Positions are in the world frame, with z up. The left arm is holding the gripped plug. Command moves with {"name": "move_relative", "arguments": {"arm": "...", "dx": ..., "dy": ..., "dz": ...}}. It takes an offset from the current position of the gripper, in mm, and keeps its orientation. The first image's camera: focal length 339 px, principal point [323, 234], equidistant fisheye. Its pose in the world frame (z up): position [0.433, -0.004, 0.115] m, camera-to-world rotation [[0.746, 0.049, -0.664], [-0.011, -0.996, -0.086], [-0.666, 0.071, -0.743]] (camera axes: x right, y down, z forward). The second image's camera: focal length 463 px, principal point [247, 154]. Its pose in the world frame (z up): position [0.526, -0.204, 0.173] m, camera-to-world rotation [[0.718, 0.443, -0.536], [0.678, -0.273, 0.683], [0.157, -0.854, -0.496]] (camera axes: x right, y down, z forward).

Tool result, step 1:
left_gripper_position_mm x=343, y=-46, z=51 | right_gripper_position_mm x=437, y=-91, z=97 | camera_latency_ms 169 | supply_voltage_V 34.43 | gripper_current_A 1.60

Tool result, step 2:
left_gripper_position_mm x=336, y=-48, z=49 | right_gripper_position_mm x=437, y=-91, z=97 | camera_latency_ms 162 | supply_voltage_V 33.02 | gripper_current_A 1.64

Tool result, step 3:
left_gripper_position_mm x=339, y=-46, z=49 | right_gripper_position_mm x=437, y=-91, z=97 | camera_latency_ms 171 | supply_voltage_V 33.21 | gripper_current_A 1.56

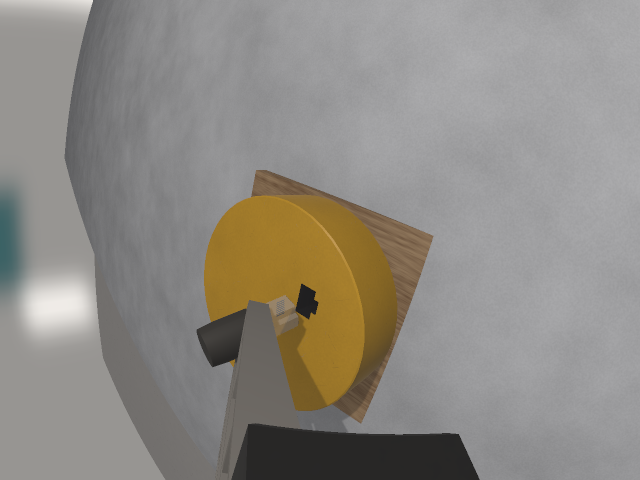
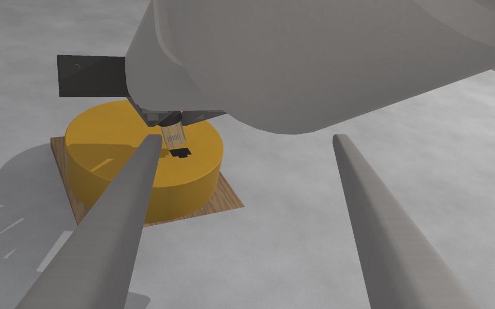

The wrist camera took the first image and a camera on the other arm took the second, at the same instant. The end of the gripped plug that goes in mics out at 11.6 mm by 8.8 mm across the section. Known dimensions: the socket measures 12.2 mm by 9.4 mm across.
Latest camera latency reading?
171 ms
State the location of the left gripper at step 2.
x=336, y=-48, z=49
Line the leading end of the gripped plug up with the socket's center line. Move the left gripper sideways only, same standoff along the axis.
{"name": "move_relative", "arguments": {"arm": "left", "dx": 2, "dy": 3, "dz": 0}}
